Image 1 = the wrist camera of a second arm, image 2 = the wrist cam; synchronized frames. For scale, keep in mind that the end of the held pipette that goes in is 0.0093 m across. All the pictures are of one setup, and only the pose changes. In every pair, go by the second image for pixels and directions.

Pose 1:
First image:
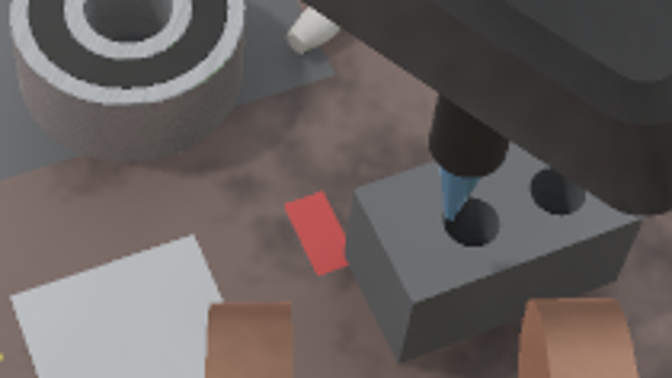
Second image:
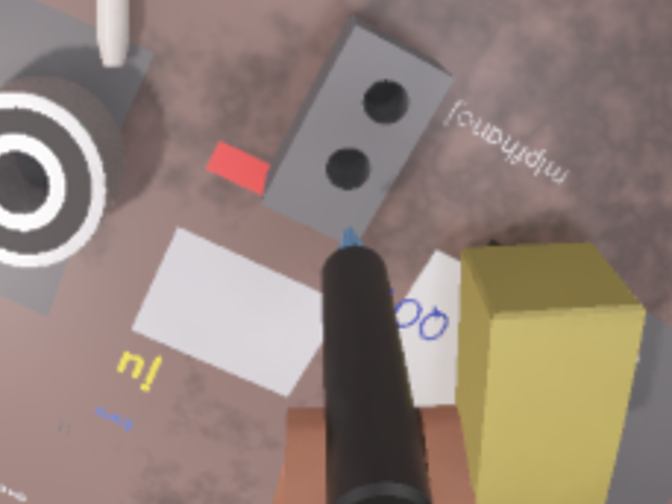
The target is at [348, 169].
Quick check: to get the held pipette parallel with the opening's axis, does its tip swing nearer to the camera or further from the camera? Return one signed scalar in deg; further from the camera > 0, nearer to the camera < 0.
0

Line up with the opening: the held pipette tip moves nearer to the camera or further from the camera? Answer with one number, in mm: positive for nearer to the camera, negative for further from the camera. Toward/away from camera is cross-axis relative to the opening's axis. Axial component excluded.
9.4

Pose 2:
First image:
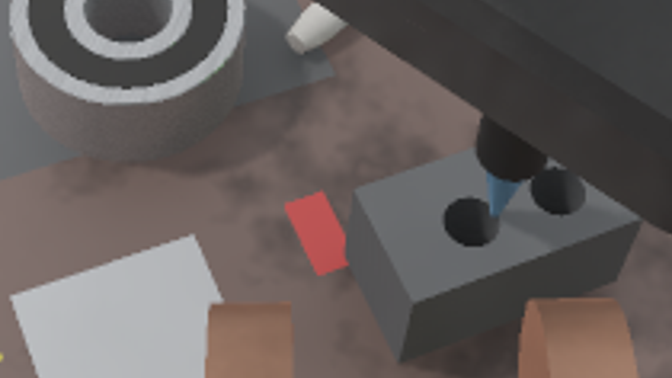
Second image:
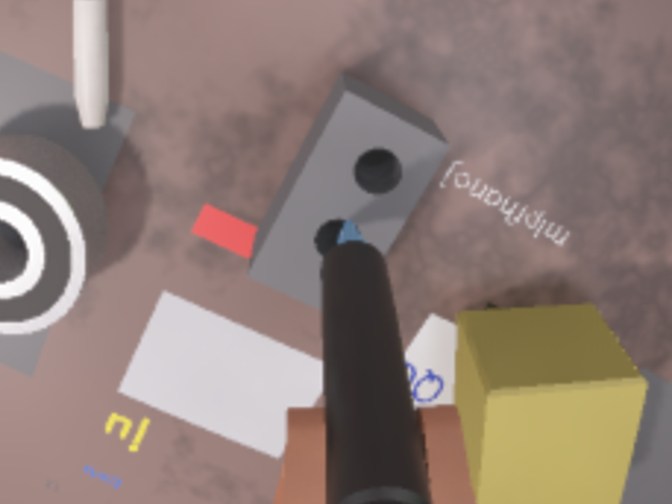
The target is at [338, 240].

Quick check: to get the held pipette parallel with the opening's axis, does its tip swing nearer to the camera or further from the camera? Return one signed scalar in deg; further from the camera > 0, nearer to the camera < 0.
2

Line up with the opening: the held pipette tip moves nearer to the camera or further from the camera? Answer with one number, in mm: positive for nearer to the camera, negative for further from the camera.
-4.0

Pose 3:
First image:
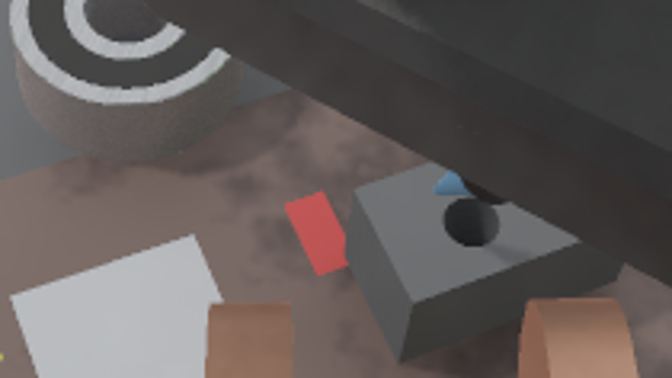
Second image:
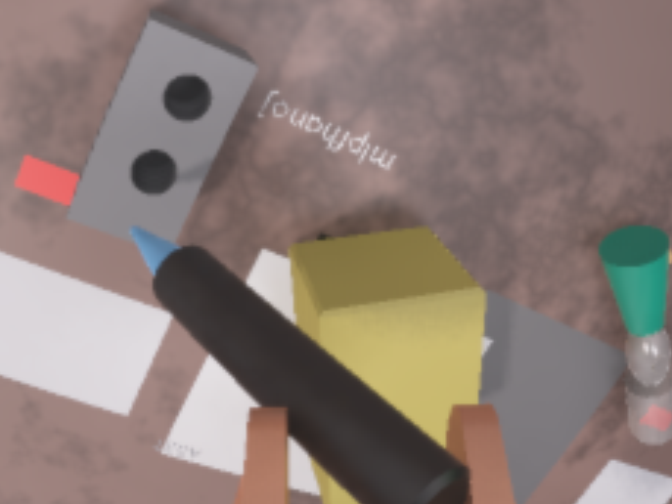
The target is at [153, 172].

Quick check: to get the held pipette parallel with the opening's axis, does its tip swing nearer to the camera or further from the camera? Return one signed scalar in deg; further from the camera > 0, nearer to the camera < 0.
2

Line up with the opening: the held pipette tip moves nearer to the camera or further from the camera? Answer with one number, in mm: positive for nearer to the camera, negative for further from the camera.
7.5

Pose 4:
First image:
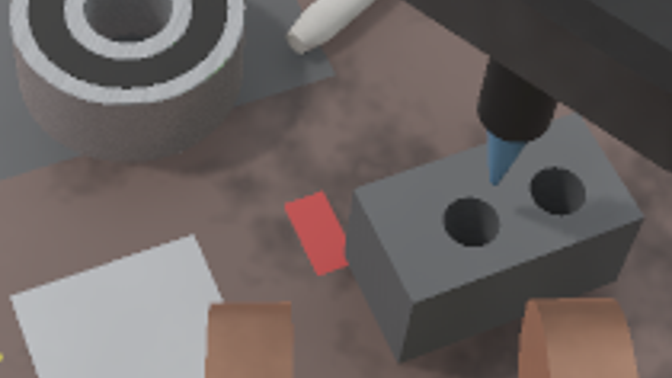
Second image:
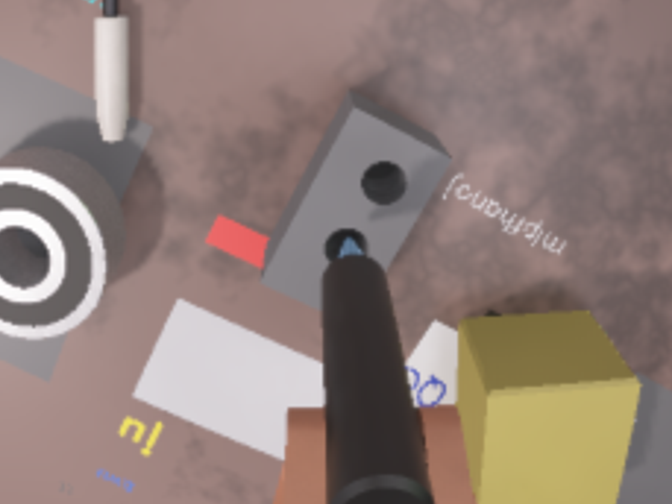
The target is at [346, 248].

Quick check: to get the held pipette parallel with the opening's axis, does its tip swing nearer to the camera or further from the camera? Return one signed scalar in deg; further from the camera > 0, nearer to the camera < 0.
0

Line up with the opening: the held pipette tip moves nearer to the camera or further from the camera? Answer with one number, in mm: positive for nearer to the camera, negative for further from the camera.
-4.8
